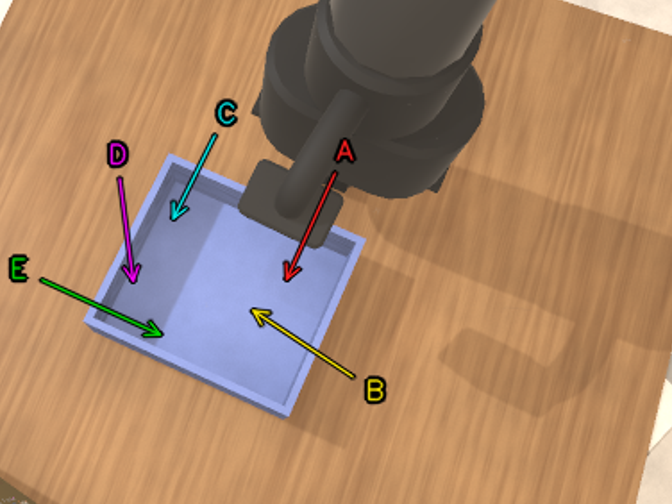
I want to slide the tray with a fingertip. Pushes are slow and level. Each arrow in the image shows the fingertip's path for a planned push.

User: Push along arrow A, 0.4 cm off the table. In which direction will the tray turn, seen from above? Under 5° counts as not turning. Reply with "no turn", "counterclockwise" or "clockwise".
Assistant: clockwise
